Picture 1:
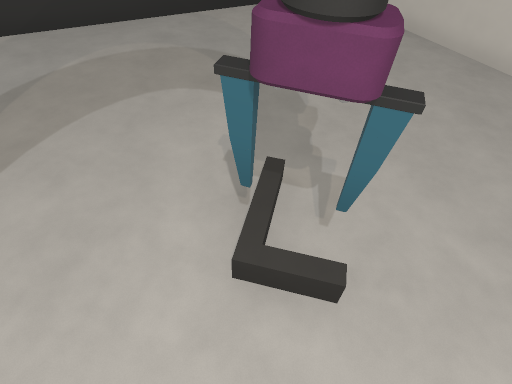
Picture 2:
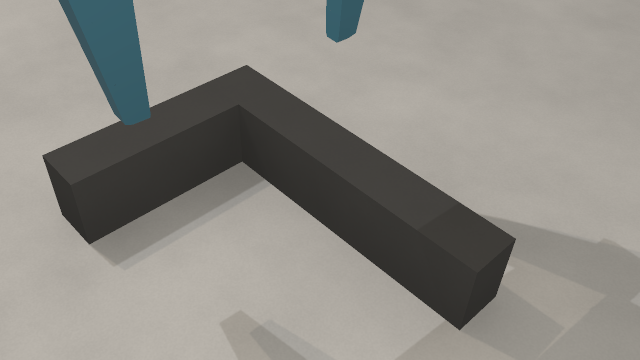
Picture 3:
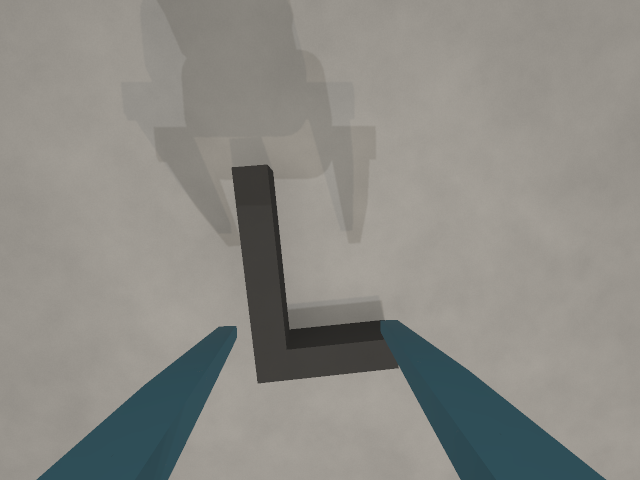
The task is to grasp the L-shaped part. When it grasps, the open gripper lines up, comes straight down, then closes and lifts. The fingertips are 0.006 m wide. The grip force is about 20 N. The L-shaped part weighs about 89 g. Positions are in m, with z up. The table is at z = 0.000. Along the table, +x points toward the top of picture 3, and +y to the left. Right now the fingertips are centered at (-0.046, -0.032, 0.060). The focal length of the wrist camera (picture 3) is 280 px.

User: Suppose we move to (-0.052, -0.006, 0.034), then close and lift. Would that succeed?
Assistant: No

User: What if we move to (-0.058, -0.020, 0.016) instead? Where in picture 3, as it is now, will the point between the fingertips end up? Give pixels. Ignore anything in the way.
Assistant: (289, 317)

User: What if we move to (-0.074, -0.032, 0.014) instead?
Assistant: (309, 339)

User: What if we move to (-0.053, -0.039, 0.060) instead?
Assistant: (325, 342)
